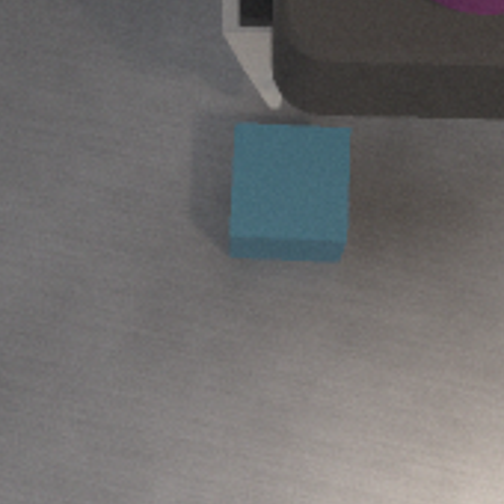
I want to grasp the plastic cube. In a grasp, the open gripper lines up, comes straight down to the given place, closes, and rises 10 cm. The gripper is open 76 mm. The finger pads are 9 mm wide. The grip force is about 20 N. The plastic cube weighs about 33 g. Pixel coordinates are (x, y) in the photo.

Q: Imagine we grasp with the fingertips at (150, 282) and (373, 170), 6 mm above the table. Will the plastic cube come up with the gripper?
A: Yes
